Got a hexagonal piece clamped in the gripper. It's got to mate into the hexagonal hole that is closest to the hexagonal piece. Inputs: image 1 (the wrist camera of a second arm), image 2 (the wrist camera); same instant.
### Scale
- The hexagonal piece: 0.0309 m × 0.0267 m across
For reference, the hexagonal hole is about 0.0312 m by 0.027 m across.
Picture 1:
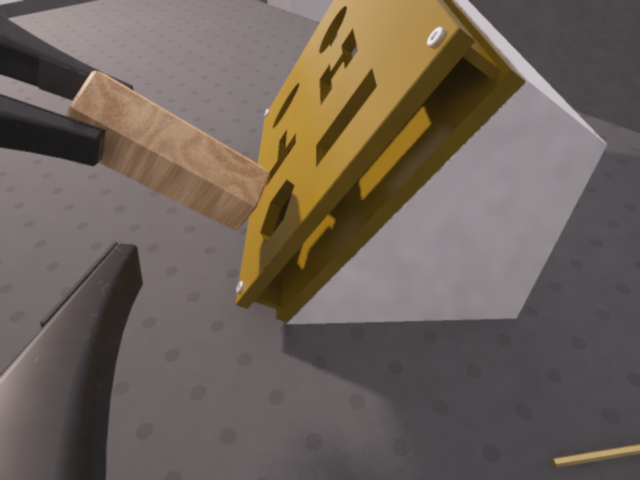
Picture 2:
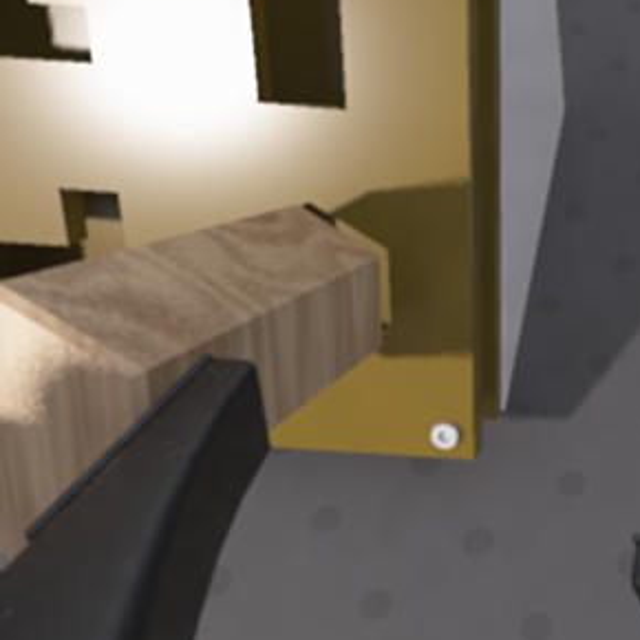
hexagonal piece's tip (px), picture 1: (251, 199)
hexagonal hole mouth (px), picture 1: (276, 210)
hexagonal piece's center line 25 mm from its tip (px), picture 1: (194, 168)
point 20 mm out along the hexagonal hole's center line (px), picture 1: (233, 190)
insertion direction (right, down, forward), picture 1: [0.84, 0.38, 0.39]
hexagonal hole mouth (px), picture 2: (315, 286)
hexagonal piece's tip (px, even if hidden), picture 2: (303, 295)
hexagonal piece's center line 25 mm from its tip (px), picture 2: (229, 331)
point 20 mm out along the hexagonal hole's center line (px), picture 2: (266, 319)
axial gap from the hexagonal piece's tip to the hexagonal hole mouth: 1.28 cm
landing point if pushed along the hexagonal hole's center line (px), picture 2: (332, 275)
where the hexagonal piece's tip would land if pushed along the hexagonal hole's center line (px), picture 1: (278, 211)
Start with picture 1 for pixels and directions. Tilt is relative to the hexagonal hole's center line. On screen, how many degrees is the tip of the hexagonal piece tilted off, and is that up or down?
4°, down
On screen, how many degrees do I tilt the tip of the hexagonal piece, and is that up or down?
4°, up
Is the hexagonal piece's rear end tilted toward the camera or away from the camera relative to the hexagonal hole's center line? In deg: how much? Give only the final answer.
2° toward
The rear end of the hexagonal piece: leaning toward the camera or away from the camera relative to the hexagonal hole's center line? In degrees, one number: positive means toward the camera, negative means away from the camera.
2
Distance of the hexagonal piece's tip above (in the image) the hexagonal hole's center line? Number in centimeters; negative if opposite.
-0.02
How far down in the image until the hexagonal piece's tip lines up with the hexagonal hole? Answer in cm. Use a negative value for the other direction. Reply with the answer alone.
-0.02
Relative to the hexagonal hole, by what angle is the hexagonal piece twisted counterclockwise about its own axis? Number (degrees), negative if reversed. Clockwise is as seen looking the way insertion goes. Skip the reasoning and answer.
0
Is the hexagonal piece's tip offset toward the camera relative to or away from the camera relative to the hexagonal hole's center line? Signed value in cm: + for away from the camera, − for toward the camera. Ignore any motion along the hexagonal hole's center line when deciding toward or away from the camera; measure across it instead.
-0.40
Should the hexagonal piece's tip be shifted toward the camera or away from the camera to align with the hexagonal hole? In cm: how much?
0.40 cm away
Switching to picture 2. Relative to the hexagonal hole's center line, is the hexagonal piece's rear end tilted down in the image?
no
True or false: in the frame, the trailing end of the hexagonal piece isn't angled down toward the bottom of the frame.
True
